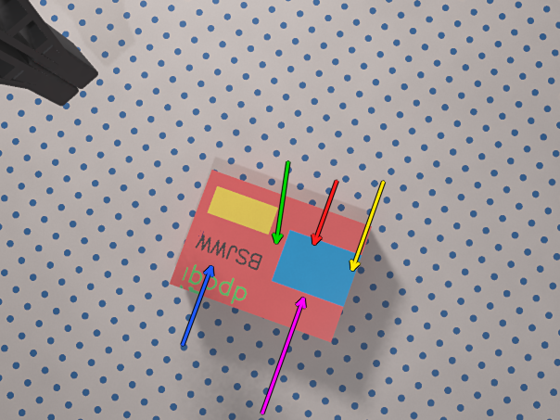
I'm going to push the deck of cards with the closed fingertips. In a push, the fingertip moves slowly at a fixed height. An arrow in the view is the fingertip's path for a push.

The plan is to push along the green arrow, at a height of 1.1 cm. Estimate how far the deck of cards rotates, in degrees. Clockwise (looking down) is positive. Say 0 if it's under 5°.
0
